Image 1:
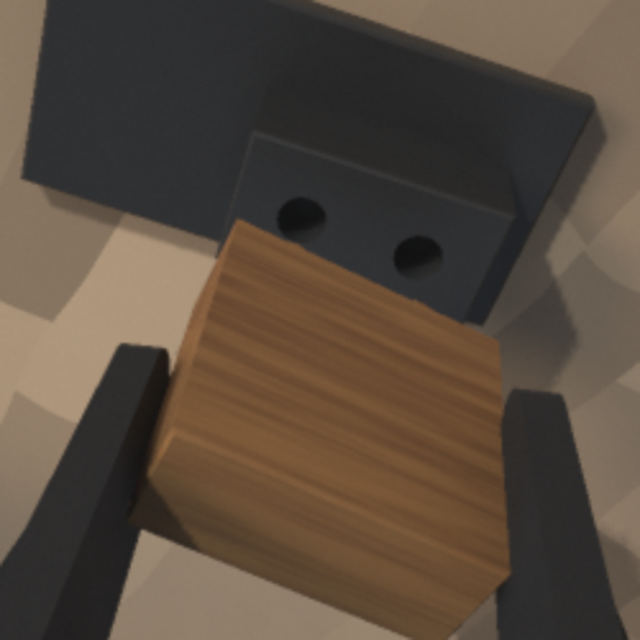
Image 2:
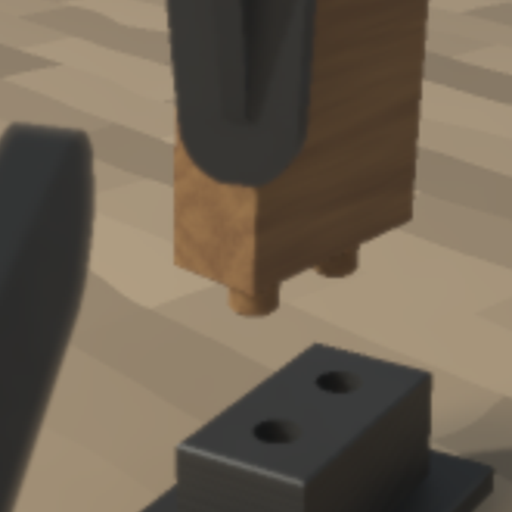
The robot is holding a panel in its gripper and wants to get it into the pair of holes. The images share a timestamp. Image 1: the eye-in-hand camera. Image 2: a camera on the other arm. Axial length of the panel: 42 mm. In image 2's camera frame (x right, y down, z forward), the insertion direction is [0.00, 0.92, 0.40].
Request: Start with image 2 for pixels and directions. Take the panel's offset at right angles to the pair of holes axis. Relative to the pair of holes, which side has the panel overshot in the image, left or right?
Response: Left
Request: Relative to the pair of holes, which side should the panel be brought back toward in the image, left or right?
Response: Right
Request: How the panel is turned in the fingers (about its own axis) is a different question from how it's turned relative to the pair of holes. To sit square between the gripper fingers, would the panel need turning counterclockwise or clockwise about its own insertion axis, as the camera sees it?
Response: Counterclockwise
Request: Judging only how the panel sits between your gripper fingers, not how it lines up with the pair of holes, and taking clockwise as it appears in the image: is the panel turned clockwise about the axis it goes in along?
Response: Yes
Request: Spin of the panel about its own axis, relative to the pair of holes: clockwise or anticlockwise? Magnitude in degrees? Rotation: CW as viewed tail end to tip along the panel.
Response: Clockwise, 8 degrees
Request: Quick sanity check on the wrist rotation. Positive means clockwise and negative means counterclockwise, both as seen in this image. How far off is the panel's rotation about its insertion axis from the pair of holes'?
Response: 8°
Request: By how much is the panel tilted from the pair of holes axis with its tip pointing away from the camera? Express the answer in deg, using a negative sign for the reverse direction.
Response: 1
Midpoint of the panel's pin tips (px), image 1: x=349, y=292
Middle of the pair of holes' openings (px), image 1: x=360, y=239
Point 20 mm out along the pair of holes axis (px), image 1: x=351, y=317
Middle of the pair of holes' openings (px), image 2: x=309, y=406
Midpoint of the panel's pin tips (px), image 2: x=294, y=288
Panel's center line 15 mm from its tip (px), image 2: x=299, y=181
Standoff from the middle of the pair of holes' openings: 17.4 mm
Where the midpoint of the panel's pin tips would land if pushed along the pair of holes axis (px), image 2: x=294, y=406
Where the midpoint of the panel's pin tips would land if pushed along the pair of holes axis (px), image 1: x=356, y=226
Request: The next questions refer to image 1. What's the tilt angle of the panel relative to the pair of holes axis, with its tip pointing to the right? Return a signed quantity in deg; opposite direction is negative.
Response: 1
